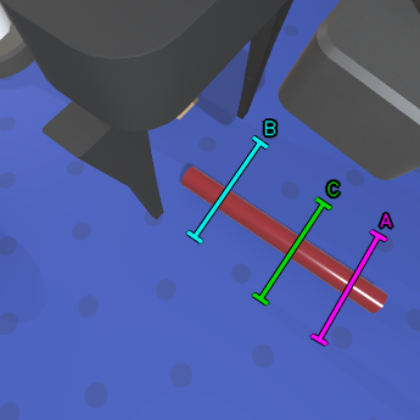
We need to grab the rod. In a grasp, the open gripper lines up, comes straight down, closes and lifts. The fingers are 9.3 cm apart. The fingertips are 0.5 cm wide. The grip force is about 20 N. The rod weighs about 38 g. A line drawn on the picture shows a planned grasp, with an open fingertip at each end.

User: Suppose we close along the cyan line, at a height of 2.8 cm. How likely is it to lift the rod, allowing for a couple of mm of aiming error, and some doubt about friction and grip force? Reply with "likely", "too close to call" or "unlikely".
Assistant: unlikely
